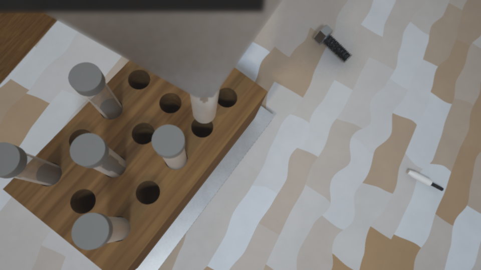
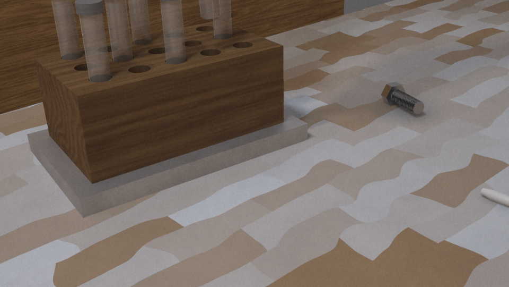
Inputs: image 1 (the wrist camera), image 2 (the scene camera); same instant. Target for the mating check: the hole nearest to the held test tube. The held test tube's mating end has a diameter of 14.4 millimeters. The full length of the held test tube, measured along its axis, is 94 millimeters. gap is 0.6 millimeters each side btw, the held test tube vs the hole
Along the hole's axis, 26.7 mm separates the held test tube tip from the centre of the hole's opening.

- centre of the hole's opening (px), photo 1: [202, 127]
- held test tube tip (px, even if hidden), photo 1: [204, 112]
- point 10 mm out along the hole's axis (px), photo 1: [202, 122]
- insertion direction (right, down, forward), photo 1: [-0.11, 0.26, 0.96]
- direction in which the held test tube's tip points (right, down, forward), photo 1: [-0.11, 0.15, 0.98]
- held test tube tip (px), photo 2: [210, 16]
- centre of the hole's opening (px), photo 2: [210, 52]
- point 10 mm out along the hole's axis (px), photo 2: [209, 39]
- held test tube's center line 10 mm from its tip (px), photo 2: [209, 3]
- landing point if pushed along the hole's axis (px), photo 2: [213, 51]
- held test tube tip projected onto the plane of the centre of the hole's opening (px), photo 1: [204, 124]
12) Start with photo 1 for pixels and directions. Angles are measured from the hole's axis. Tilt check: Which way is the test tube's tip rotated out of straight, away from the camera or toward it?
The tip is rotated 6° away from the camera.
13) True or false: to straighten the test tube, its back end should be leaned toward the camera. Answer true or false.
false
